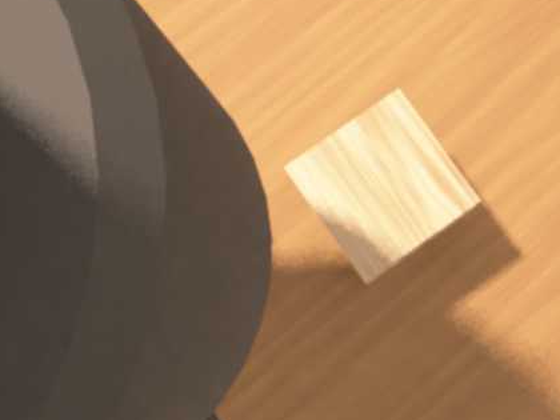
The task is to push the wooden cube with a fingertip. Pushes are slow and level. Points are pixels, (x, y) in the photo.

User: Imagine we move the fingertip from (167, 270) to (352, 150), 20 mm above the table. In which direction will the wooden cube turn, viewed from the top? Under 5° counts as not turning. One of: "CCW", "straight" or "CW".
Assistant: CW
